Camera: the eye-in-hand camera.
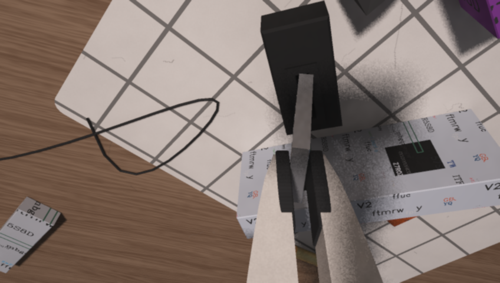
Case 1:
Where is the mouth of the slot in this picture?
[306, 98]
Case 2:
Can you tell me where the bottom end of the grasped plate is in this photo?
[302, 100]
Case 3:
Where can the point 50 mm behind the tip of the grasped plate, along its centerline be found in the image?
[297, 174]
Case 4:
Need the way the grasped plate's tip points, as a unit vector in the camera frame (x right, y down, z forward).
[0.16, -0.66, 0.73]
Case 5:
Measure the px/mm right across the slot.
1.7
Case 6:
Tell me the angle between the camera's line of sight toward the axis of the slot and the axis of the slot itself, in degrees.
33.9 deg
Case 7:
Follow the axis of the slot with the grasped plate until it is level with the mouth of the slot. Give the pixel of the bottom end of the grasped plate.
[299, 73]
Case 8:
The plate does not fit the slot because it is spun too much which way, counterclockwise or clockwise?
clockwise
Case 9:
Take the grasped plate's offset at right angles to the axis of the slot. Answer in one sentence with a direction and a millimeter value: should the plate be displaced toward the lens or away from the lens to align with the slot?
It should be displaced 16.7 mm away from the lens.
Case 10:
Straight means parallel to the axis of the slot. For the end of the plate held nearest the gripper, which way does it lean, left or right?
left
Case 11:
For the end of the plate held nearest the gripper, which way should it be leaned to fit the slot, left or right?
right
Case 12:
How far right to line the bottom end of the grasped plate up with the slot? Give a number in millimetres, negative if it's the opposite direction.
2.1
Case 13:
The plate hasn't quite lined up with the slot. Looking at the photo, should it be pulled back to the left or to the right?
It should be pulled back to the right.
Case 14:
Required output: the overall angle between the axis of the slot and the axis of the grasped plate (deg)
6.6 deg
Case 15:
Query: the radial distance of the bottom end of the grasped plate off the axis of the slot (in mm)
16.9 mm
